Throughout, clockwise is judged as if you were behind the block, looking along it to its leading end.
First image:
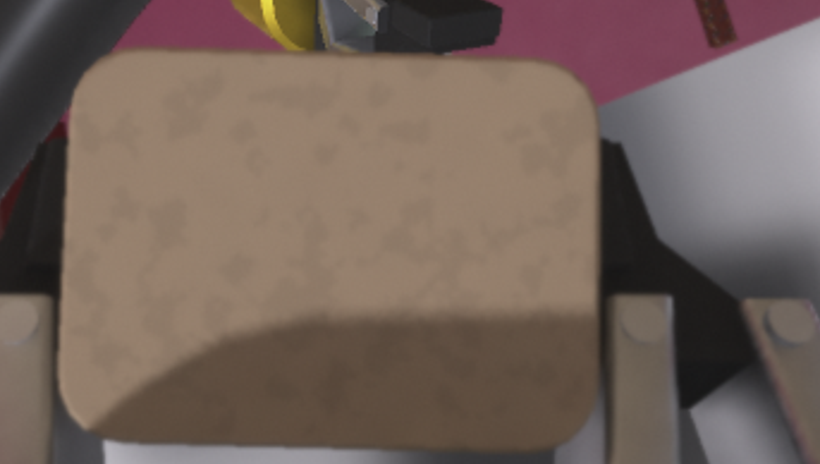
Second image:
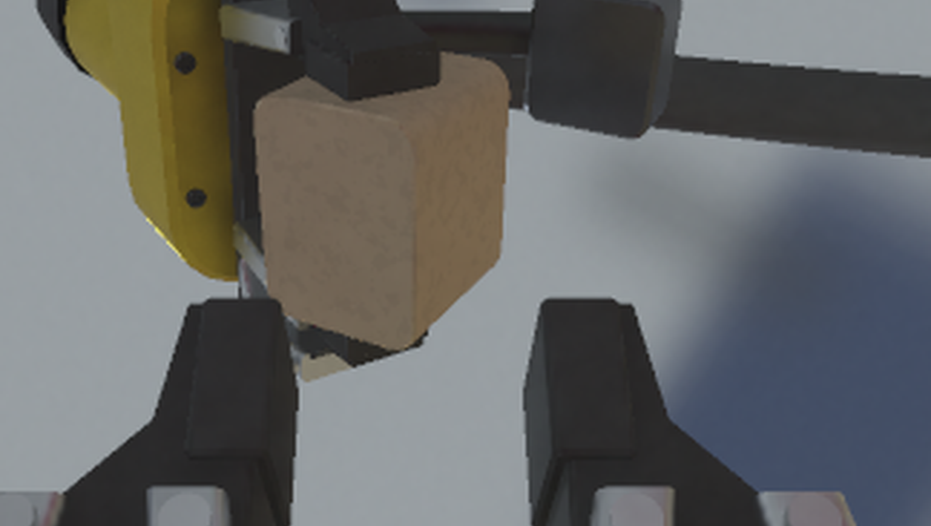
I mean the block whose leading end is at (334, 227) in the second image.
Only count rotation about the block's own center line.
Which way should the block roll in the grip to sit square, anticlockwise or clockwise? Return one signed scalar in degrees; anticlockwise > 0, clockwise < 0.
+2
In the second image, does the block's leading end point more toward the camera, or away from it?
toward
